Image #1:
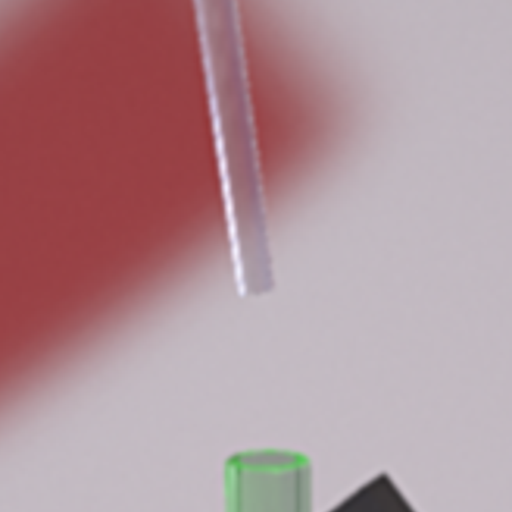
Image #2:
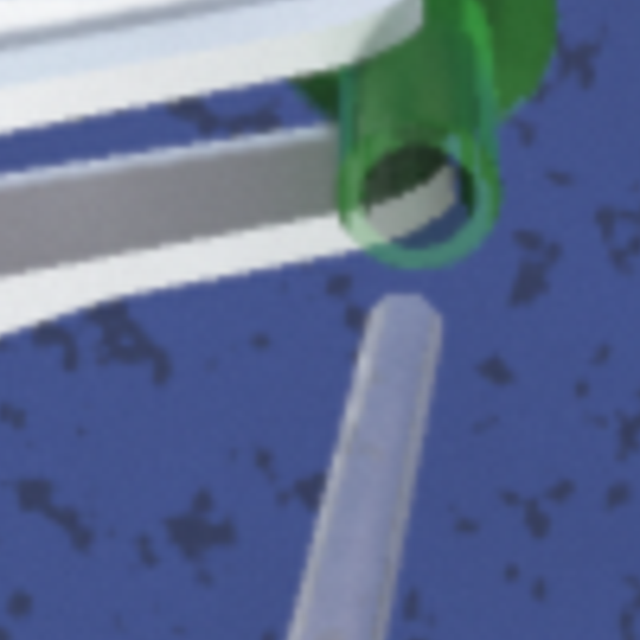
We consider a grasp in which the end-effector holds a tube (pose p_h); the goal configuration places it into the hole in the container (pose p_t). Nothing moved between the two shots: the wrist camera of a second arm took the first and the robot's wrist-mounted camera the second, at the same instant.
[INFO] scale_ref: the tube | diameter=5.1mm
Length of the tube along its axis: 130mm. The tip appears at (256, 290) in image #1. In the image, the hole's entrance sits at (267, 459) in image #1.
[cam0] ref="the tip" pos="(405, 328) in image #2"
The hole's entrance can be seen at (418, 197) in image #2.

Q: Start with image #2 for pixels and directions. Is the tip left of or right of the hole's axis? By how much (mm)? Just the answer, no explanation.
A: Left, 1.0 mm
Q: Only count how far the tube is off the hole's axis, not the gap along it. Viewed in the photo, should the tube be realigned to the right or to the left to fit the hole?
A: Right
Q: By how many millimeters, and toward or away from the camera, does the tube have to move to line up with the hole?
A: 1.1 mm away from the camera.
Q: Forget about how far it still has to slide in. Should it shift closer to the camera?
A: No
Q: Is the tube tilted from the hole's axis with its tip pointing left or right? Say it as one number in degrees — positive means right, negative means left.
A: 4
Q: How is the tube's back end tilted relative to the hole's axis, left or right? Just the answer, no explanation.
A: Left
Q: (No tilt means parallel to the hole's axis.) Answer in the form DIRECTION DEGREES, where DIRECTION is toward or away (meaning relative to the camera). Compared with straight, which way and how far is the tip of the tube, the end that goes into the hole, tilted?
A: away 7
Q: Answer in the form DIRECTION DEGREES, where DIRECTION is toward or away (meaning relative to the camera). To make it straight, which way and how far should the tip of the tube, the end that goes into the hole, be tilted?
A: toward 7
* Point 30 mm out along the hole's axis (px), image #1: (265, 243)
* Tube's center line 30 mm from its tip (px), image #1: (222, 49)
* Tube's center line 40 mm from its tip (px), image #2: (351, 573)
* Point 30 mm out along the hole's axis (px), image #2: (421, 384)
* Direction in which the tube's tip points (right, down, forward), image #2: [0.14, -0.38, 0.91]
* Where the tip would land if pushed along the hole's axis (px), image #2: (404, 184)
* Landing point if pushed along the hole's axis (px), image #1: (259, 460)
